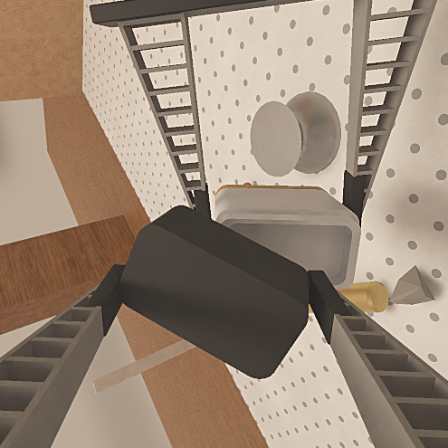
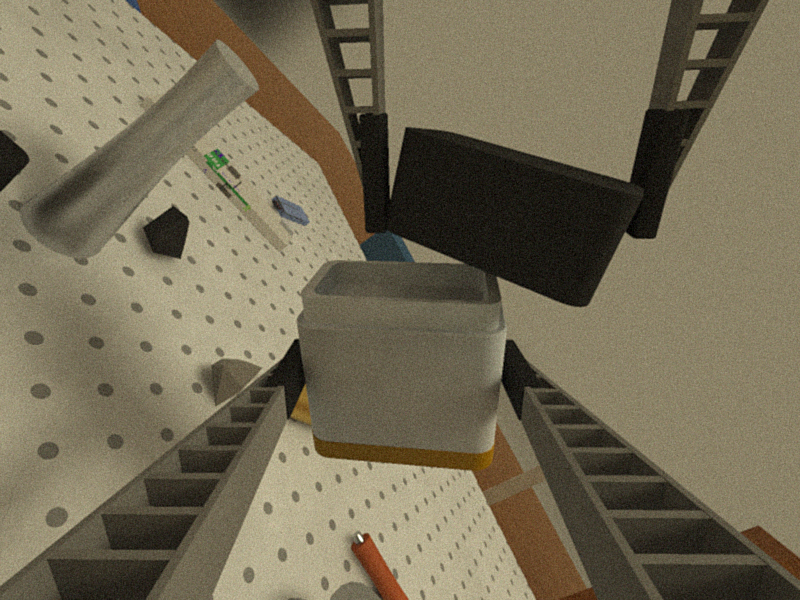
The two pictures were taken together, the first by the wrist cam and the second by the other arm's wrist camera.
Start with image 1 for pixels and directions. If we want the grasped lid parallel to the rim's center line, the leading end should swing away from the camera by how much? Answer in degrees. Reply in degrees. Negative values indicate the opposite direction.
-4

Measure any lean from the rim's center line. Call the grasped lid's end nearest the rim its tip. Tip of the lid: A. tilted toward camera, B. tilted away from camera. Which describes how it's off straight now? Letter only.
B
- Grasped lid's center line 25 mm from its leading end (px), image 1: [208, 299]
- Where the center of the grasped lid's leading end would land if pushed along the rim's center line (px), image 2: [488, 276]
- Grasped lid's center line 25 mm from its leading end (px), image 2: [519, 169]
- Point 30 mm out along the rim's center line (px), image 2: [401, 179]
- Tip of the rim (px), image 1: [287, 254]
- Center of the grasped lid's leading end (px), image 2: [490, 252]

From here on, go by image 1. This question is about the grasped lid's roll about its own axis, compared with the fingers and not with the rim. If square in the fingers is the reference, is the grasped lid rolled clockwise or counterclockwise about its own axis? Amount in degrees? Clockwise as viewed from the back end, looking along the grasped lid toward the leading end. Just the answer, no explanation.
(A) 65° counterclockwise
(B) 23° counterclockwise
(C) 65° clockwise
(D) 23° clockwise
D
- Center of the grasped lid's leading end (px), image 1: [225, 270]
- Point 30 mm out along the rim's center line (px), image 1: [303, 287]
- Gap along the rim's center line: 8 mm
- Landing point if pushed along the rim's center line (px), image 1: [224, 263]
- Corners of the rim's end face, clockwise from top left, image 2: [326, 259], [493, 264], [503, 305], [296, 296]

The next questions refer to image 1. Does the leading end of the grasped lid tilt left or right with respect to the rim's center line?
Right

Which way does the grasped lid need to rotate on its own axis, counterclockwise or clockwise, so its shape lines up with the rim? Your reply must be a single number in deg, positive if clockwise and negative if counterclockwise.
-23
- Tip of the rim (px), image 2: [403, 279]
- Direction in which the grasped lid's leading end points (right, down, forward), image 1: [0.28, -0.30, 0.91]
